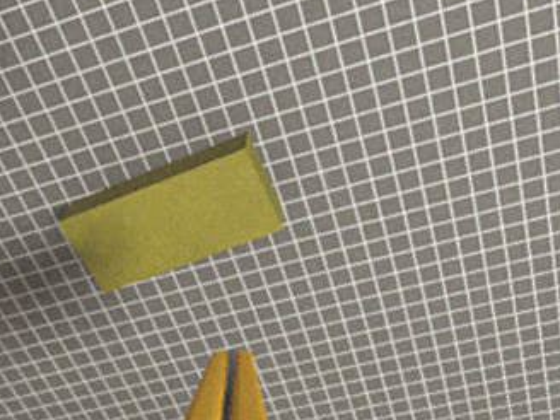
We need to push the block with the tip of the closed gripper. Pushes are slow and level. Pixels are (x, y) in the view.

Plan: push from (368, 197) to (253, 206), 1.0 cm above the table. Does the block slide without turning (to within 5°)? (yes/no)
yes
